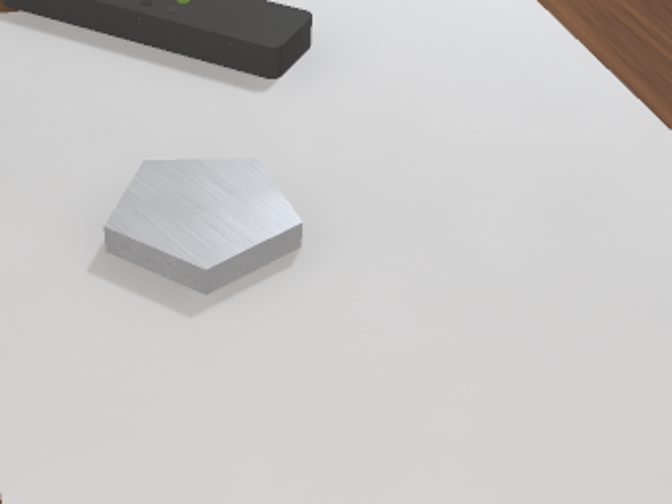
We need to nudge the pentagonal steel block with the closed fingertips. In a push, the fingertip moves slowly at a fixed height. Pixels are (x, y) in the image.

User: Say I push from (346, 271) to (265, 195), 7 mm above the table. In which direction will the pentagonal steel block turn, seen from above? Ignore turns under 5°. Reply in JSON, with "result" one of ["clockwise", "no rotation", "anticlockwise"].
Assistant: {"result": "anticlockwise"}
